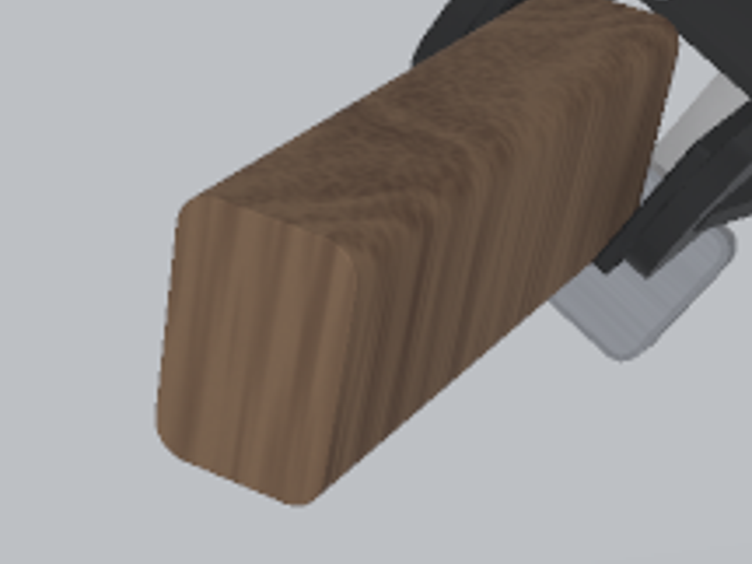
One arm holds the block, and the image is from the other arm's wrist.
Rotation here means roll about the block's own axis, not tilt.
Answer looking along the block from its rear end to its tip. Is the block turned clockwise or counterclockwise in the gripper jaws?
clockwise
